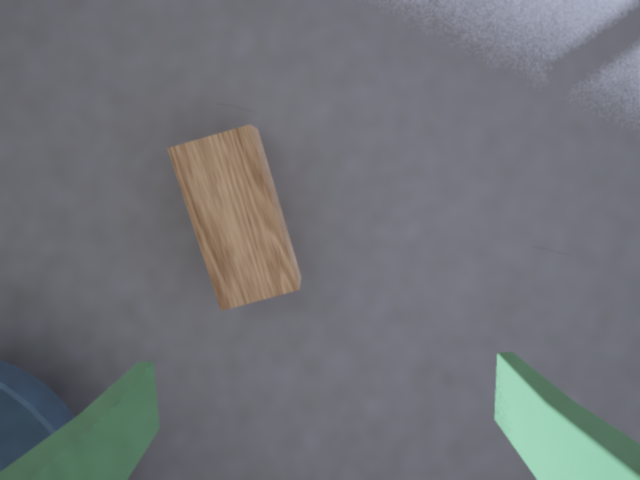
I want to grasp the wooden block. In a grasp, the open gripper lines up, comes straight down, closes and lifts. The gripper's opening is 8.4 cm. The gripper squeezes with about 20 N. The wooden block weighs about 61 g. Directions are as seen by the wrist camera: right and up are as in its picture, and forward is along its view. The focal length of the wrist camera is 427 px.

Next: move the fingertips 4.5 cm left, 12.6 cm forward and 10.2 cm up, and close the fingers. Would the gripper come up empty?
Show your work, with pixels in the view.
Open fingertips: (163, 122) and (317, 118)
Their height above the table: 0.5 cm
Way in: clear.
The fingers overlap it by 2.2 cm from their tips.
They only catch its edge, so the first finger pushes it aside.
Answer: Yes
